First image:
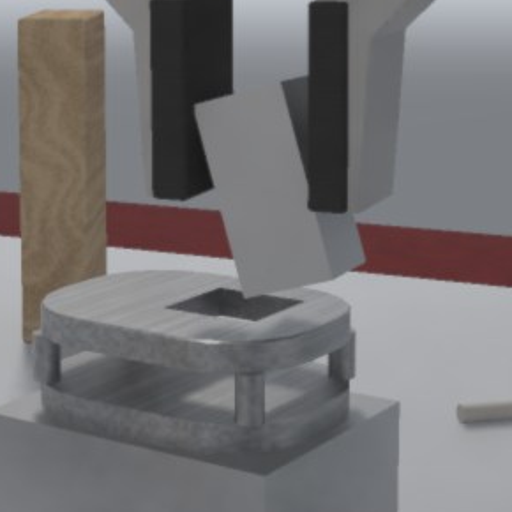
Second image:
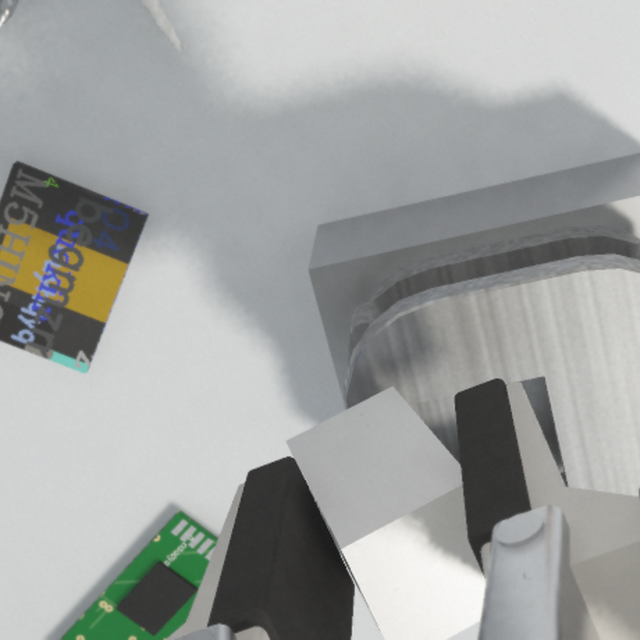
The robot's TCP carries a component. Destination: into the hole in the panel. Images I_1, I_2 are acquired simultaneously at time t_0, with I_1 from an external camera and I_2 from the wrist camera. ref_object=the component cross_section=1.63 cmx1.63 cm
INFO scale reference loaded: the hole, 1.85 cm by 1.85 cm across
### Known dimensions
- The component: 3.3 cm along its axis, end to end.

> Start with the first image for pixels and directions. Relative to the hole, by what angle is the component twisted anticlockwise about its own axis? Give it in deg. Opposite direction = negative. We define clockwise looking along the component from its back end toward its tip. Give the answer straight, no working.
9

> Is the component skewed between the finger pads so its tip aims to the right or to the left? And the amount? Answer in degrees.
17° right

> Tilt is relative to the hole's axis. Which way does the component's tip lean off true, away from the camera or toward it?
Toward

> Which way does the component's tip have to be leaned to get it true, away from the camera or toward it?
Away

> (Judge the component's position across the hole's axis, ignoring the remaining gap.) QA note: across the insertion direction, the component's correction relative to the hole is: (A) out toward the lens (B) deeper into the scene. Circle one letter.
B

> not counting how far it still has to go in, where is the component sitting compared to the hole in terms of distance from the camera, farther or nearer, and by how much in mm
nearer, 14.3 mm

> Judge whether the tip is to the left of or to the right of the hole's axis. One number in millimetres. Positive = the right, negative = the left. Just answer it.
12.2

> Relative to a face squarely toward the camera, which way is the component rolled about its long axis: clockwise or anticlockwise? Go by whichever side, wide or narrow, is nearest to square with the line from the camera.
clockwise

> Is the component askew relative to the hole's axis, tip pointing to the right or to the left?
right

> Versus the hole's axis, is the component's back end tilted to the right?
no
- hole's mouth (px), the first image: (235, 304)
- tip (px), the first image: (305, 279)
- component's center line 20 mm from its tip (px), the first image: (275, 165)
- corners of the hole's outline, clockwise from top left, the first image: (162, 307), (220, 287), (306, 301), (251, 323)
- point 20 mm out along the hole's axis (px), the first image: (235, 194)
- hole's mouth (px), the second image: (494, 446)
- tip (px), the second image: (362, 462)
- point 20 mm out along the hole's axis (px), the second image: (505, 519)
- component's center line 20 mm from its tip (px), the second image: (402, 523)
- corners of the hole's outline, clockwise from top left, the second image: (417, 403), (544, 375), (569, 489), (445, 515)
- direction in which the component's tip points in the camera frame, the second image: [-0.27, -0.18, 0.94]
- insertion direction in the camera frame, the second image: [0.00, -0.29, 0.96]
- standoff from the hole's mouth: 8.0 mm
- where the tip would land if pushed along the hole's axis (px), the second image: (364, 436)
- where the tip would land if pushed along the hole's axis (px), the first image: (305, 326)

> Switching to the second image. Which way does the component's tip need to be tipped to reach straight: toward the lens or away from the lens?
Toward the lens, by 5°.

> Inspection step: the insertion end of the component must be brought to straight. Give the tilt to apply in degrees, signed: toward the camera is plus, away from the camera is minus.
5°

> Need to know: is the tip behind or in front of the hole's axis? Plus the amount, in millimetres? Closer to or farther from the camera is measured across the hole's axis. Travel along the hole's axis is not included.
2.7 mm in front

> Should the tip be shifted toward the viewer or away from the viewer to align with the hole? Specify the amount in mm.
2.7 mm away
